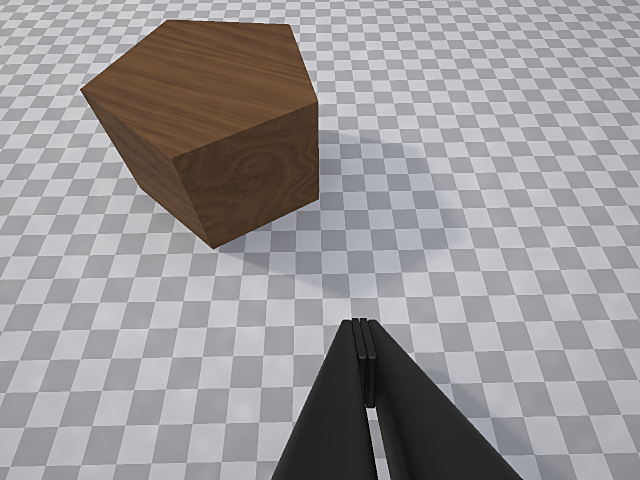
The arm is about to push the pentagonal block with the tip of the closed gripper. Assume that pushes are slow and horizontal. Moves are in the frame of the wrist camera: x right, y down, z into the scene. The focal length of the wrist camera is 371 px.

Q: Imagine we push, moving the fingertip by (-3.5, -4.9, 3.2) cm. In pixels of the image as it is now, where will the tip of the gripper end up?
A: (250, 176)

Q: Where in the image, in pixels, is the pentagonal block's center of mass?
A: (222, 129)

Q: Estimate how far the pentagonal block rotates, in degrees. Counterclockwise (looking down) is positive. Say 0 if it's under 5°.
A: 0

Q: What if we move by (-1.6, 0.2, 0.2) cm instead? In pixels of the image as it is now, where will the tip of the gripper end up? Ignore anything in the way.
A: (297, 343)

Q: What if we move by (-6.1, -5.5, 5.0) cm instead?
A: (194, 168)

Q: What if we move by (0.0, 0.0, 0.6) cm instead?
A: (356, 334)
